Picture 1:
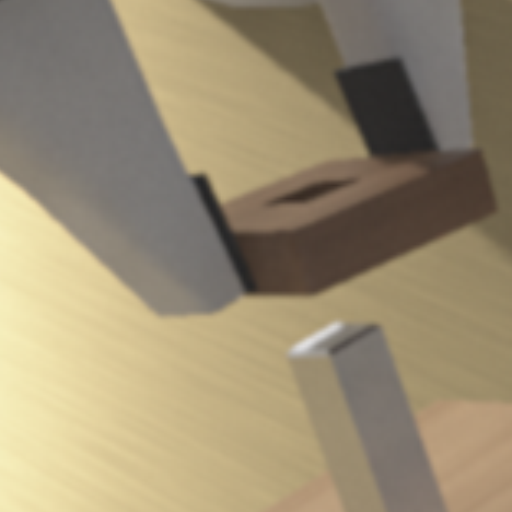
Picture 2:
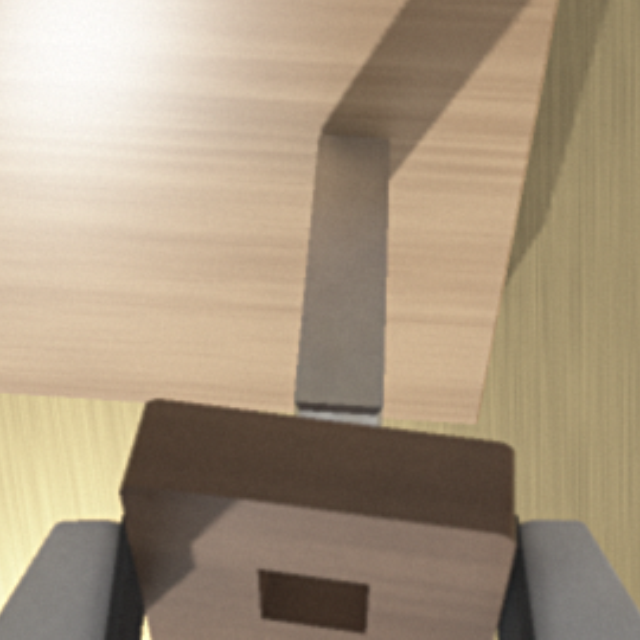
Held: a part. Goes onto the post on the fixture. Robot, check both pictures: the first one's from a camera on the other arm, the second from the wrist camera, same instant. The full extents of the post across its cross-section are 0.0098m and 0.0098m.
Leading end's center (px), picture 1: [329, 254]
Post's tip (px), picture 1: [331, 336]
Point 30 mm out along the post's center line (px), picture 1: [257, 132]
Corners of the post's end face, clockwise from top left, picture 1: [291, 349], [335, 323], [373, 323], [328, 349]
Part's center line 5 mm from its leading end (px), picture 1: [319, 218]
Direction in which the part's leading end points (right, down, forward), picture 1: [0.27, 0.95, 0.17]
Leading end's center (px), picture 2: [325, 513]
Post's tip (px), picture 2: [337, 434]
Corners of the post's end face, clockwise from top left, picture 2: [299, 410], [376, 415], [373, 456], [299, 451]
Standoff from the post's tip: 11.8 mm
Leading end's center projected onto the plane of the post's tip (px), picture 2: [332, 408]
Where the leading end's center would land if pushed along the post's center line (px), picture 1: [358, 334]

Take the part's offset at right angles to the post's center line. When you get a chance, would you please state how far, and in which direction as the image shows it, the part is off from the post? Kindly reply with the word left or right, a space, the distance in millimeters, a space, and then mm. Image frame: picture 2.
left 0.7 mm

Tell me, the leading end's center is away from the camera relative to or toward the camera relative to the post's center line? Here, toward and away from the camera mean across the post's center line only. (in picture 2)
Toward

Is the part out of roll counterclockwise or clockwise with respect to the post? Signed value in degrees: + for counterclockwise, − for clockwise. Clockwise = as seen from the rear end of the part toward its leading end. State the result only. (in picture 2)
0.6

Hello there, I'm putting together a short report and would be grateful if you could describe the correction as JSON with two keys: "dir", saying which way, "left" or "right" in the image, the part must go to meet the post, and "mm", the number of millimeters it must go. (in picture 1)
{"dir": "left", "mm": 3.5}
